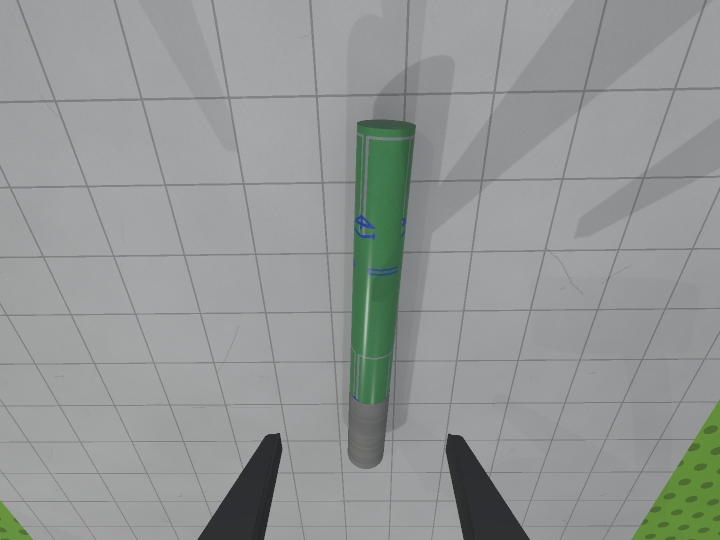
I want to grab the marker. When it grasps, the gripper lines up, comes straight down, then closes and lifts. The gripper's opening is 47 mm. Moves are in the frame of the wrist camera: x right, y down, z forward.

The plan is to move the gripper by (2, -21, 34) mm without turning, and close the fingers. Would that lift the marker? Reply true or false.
true

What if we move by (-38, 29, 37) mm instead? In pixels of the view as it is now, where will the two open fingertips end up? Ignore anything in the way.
(202, 475) and (325, 475)

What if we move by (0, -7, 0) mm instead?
(281, 415) and (446, 415)
